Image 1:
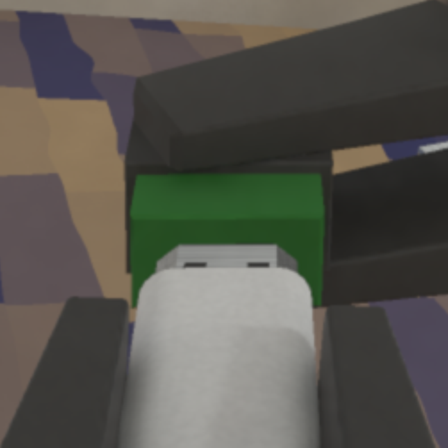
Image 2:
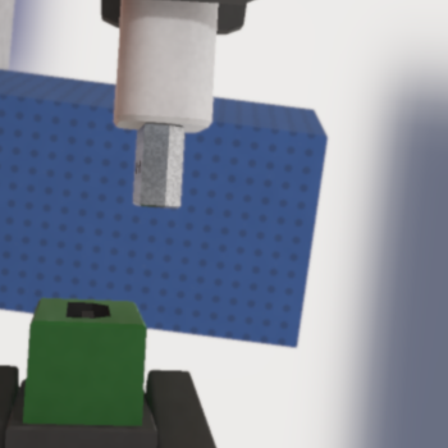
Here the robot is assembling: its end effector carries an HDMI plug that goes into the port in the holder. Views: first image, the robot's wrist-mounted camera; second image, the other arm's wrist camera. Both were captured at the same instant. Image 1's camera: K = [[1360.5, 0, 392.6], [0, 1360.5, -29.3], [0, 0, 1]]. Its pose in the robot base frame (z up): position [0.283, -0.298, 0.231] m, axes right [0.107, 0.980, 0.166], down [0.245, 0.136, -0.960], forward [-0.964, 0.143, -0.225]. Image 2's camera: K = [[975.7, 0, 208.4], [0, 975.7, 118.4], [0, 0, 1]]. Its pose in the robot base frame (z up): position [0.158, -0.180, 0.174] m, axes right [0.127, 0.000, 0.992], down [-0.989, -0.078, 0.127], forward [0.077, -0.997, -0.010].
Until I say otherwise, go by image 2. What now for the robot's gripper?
Shift the HDMI plug 6.9 mm left. Then push it straight in.
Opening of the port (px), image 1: x=227, y=263
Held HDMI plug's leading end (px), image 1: x=227, y=263
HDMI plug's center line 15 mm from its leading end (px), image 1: x=223, y=349
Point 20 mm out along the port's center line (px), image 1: x=223, y=369
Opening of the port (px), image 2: x=88, y=309
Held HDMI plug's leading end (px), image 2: x=155, y=206
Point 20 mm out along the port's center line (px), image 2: x=99, y=130
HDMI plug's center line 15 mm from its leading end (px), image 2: x=163, y=74
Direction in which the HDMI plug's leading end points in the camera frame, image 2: [-0.05, 1.00, -0.08]
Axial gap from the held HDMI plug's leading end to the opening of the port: 11.8 mm
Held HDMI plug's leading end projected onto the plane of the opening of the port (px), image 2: x=149, y=312
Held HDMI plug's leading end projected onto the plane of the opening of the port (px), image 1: x=229, y=208
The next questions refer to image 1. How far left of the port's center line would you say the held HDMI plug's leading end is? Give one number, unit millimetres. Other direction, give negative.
0.0
